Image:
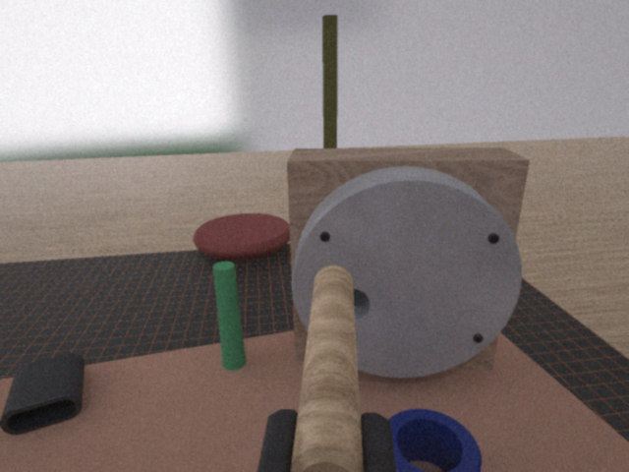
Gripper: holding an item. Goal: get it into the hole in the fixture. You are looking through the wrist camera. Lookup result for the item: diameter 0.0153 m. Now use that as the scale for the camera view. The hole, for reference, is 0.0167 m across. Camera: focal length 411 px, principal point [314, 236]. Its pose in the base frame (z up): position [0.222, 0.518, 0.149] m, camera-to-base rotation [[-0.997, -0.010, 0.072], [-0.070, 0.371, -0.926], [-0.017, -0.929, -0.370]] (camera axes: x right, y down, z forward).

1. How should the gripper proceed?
Shift the item 7.8 mm right and 20.2 mm farther from the camera. Then push it straight in.
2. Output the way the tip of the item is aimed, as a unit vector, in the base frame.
[0.01, -1.00, 0.00]
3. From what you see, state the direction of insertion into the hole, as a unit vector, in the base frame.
[0.00, -1.00, 0.00]
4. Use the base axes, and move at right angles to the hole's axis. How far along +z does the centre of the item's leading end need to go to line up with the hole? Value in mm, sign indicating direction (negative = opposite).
-20.2
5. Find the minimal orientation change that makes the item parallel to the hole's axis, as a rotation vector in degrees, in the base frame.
[0, 0, -1]
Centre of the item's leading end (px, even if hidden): [333, 280]
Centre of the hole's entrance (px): [351, 304]
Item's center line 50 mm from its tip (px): [330, 361]
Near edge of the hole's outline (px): [352, 288]
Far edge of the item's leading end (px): [333, 292]
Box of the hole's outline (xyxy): [333, 288, 370, 320]
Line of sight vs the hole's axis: 31 deg
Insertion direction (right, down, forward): [0.07, -0.37, 0.93]
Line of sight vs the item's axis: 28 deg
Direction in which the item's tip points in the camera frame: [0.06, -0.37, 0.93]
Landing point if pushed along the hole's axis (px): [334, 264]
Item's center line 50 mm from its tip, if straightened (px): [328, 361]
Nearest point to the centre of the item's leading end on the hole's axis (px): [352, 323]
